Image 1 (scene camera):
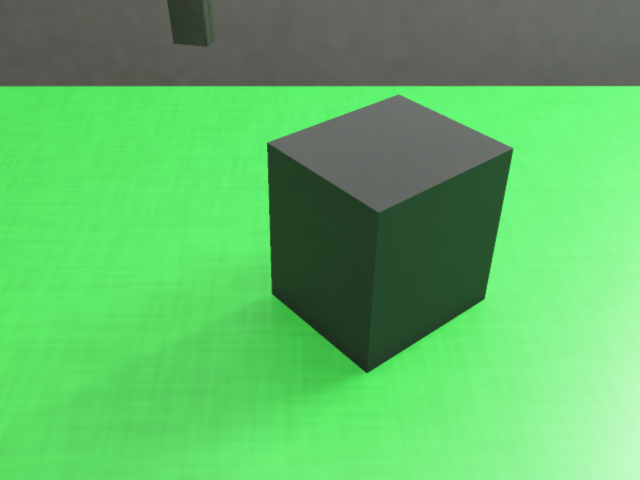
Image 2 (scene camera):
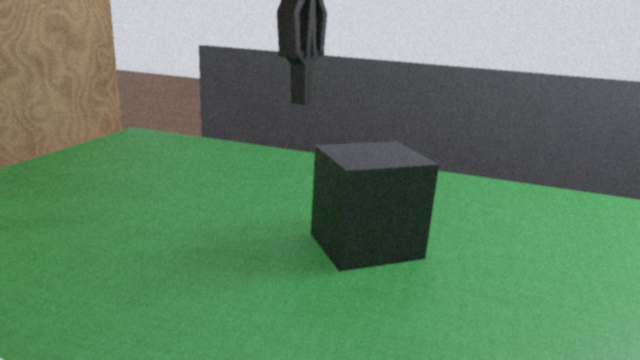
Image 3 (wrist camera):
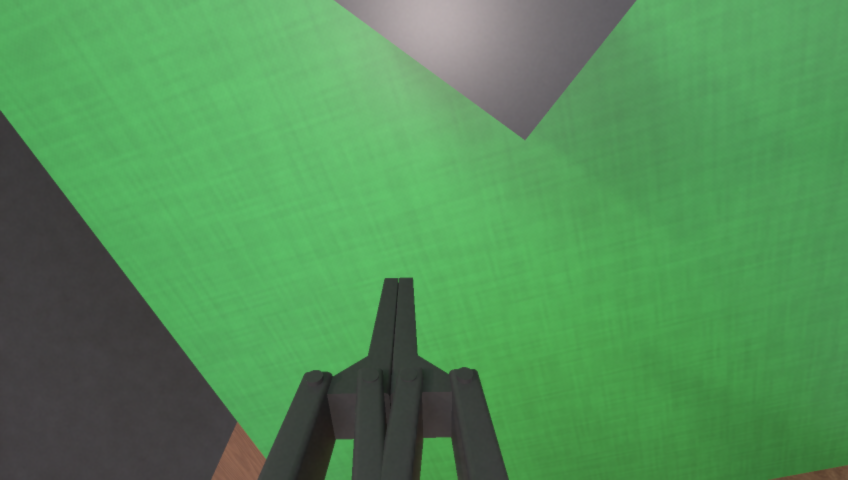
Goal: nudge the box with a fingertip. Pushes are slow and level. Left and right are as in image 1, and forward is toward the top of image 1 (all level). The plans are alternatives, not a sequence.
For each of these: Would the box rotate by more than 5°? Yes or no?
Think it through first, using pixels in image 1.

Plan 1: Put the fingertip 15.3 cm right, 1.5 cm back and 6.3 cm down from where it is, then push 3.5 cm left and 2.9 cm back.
Center of mass: (383, 226)
Path: (482, 167) to (424, 195)
The line of the push goes through the center of mass.
That leaves almost no lever to turn it.
Answer: No

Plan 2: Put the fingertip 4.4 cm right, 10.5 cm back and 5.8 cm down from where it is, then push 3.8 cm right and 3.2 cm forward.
Center of mass: (383, 226)
Path: (274, 259) to (358, 219)
The line of the push goes through the center of mass.
That leaves almost no lever to turn it.
Answer: No
